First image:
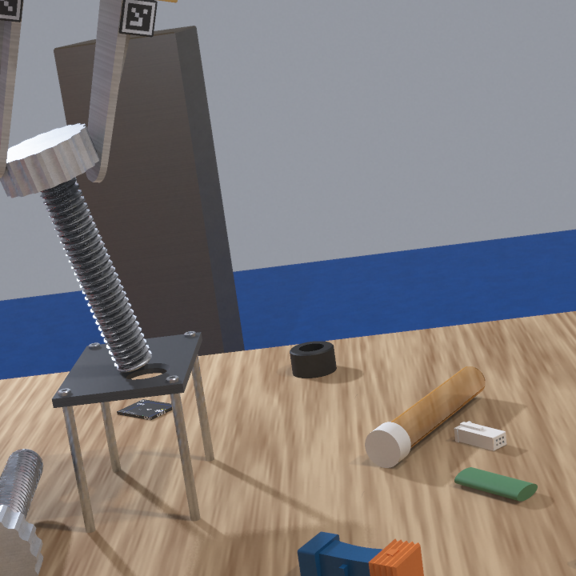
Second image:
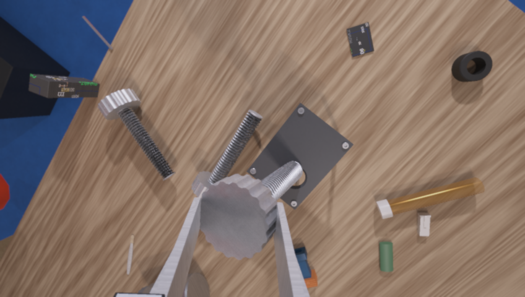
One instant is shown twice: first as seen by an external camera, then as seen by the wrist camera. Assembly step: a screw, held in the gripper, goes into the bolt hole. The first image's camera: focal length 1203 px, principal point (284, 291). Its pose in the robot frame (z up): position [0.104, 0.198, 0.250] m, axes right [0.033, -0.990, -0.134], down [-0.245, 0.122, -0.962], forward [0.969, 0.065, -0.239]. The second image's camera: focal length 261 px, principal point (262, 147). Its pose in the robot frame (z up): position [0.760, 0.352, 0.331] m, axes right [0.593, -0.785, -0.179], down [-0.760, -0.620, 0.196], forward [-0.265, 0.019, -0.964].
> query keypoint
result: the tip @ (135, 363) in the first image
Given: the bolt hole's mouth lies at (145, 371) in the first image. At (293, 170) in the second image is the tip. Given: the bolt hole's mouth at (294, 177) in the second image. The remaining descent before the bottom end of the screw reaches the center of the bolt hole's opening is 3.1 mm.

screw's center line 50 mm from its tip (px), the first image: (97, 277)
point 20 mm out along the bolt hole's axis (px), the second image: (293, 184)
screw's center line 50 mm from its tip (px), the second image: (275, 184)
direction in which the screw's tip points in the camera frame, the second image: [0.41, -0.16, 0.90]
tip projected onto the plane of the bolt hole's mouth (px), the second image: (293, 169)
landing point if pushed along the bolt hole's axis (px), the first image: (136, 368)

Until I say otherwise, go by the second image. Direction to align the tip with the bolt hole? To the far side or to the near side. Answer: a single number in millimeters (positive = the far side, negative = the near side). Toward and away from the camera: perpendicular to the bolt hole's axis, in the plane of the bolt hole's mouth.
8.1

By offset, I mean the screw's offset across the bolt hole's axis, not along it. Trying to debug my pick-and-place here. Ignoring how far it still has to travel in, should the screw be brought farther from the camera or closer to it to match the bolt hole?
Farther

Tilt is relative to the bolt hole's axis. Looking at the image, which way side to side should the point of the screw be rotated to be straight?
Left

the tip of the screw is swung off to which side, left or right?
right

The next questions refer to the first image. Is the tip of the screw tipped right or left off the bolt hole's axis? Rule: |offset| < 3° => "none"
right

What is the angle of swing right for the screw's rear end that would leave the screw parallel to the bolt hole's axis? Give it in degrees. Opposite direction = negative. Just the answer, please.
13
